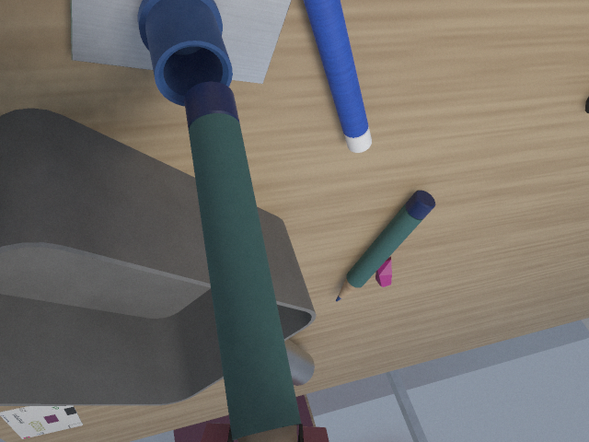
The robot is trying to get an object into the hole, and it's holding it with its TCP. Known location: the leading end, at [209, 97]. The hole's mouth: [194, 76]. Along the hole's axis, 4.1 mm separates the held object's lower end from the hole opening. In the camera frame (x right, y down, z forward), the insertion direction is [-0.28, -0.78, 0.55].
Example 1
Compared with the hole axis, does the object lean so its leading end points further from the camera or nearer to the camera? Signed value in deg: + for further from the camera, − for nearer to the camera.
-9
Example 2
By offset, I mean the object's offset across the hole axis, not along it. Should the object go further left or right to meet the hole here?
left
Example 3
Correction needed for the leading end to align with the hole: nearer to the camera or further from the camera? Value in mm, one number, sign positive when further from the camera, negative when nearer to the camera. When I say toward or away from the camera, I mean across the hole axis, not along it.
-5.7
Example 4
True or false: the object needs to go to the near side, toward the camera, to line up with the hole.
True
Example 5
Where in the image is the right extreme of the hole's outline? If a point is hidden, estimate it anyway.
[223, 69]
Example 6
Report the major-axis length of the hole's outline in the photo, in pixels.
60 px
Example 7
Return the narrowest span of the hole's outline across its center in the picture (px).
50 px
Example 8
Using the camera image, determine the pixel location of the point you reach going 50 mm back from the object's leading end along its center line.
[234, 241]
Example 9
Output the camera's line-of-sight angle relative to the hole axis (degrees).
36°
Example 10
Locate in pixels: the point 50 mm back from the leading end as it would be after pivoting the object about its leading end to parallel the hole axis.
[245, 223]
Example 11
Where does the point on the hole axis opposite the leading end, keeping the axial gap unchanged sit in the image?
[196, 84]
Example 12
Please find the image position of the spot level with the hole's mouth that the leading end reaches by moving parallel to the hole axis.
[206, 89]
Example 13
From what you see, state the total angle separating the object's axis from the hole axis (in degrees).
10°
